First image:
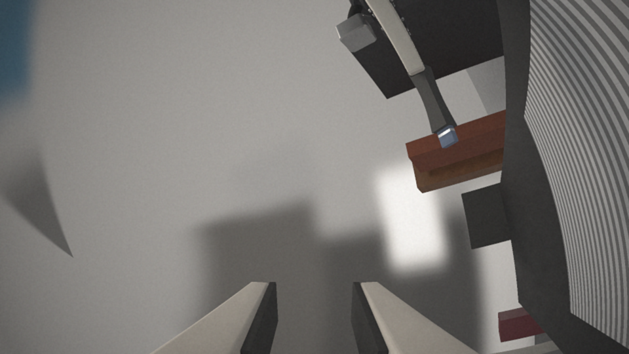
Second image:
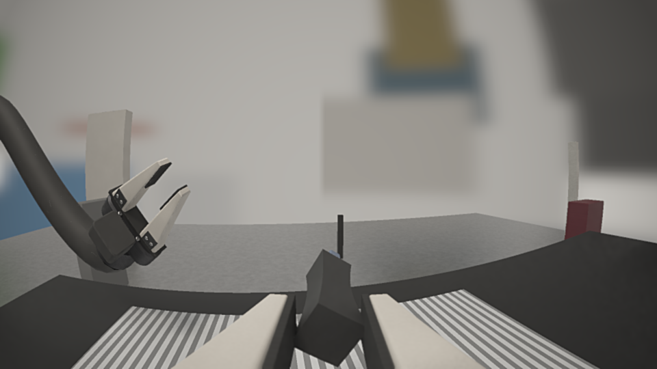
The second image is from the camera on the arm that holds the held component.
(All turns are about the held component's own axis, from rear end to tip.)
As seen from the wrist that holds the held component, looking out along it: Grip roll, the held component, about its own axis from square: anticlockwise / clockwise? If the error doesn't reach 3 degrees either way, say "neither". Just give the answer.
clockwise

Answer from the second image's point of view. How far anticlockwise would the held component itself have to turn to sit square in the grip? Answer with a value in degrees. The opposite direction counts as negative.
31

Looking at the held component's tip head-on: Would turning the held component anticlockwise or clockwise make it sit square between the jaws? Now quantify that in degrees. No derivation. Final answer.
clockwise, 31 degrees
